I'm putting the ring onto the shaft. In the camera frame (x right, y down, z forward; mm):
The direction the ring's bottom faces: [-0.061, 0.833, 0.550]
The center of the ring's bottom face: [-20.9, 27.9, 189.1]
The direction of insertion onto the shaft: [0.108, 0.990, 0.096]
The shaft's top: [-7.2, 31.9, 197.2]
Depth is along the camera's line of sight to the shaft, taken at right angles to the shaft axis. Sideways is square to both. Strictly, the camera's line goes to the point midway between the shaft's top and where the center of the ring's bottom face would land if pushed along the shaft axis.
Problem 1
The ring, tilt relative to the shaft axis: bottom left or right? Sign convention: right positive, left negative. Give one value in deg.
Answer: -6
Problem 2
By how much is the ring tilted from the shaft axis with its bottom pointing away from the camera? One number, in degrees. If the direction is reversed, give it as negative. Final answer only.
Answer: 29
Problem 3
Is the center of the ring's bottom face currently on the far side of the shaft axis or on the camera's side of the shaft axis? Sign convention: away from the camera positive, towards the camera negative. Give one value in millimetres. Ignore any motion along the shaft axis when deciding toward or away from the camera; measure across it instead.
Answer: -6.3
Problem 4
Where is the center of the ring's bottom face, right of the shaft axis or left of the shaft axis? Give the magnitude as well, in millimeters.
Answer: 13.9 mm left
